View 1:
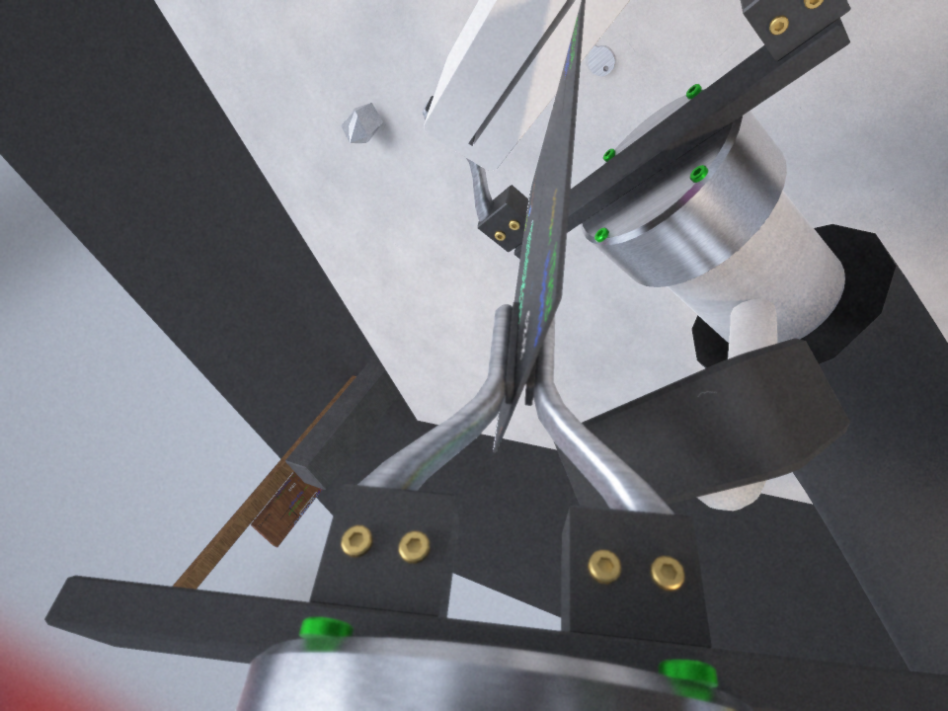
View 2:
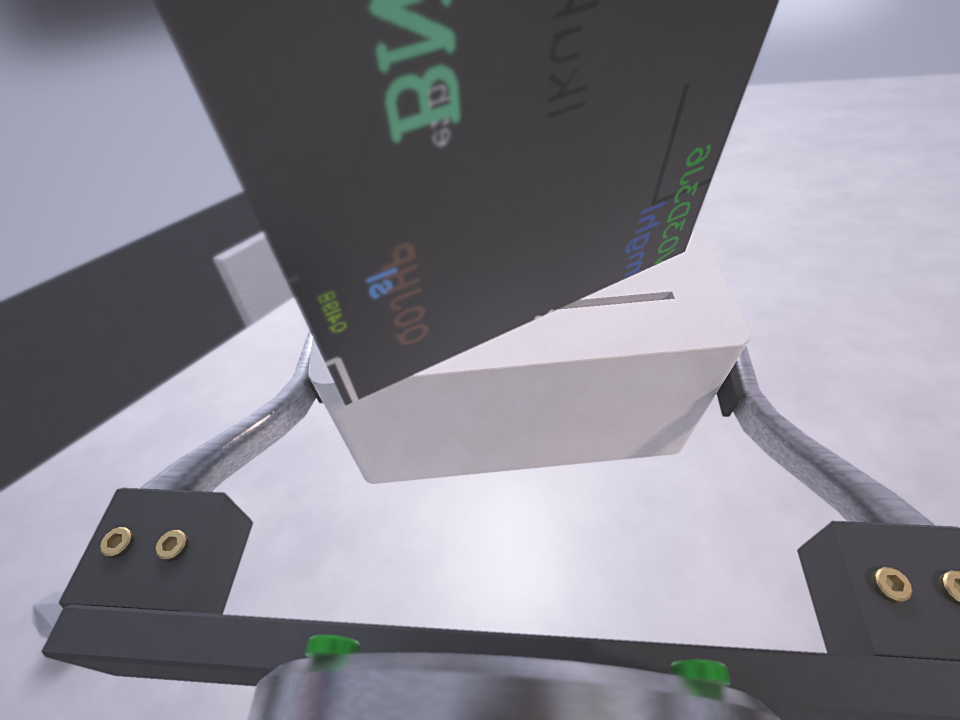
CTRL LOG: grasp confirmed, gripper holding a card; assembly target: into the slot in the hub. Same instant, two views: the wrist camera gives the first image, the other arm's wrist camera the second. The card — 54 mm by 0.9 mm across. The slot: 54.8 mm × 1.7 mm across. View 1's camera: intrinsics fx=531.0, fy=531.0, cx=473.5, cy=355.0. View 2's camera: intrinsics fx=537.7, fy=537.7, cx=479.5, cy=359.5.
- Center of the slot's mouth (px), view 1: (521, 72)
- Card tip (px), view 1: (553, 111)
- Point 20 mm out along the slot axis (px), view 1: (512, 115)
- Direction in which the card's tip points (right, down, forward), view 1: [0.15, -0.82, 0.55]
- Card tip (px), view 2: (528, 320)
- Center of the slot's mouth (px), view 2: (509, 310)
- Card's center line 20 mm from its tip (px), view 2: (536, 202)
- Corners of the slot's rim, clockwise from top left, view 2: (346, 321), (668, 291), (671, 299), (346, 329)
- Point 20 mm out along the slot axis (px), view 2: (510, 213)
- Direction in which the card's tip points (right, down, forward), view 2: [0.03, 0.57, 0.82]
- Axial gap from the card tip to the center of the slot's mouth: 10 mm
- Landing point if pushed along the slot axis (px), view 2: (526, 361)
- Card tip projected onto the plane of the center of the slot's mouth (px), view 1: (555, 90)
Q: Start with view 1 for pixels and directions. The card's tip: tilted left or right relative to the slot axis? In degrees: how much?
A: 0.2° left
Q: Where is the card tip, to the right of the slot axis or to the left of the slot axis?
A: Right
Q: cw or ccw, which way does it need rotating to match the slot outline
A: cw
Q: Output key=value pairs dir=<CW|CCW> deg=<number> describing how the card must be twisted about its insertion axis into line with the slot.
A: dir=CW deg=23.3
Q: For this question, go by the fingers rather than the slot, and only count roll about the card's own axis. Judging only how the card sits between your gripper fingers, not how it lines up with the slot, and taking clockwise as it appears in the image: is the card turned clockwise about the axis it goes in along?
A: Yes
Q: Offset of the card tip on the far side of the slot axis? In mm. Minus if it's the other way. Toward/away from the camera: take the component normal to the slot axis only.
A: 4
